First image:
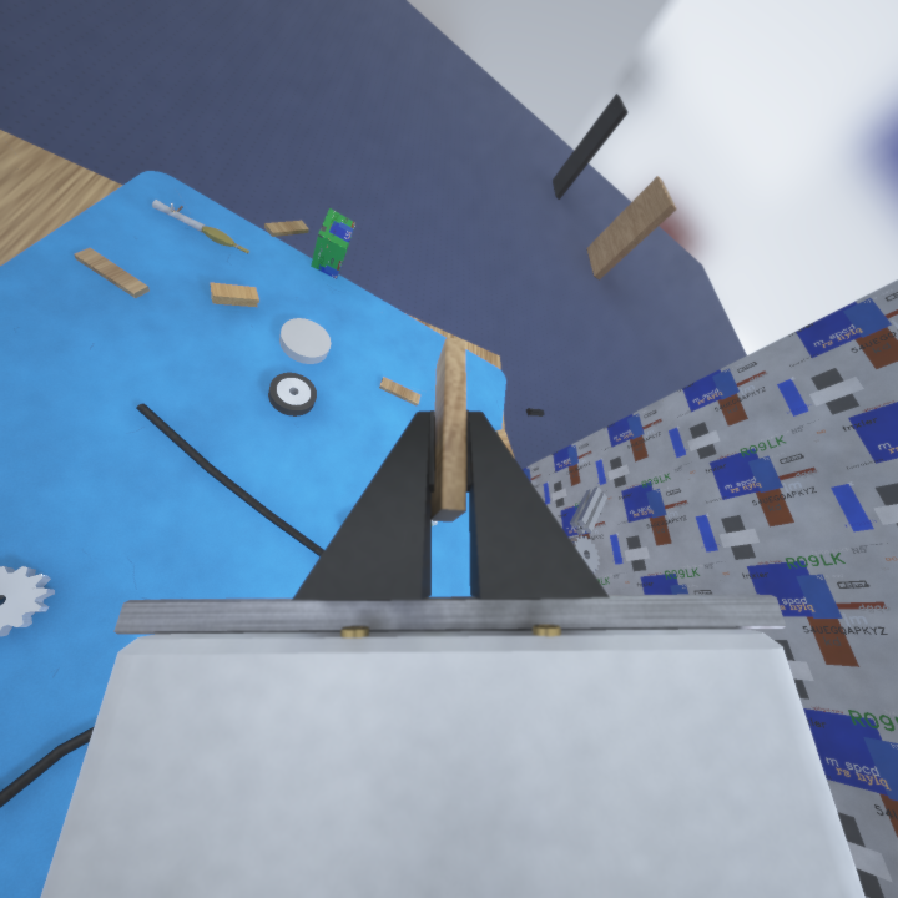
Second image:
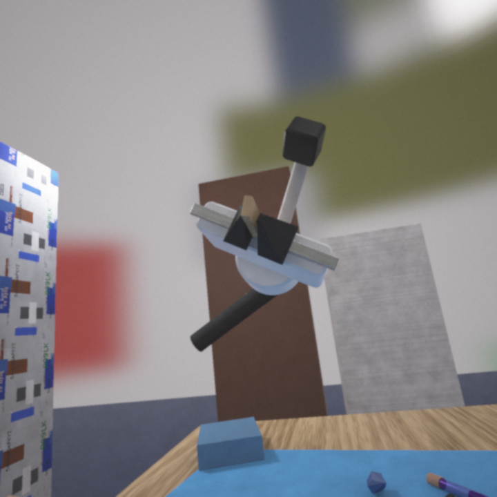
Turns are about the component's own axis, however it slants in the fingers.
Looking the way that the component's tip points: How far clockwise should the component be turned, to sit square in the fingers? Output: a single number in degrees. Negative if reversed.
-14
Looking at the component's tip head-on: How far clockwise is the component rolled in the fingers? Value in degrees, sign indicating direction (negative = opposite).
-14
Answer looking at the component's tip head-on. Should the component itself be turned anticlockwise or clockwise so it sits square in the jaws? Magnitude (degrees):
Clockwise, 14°
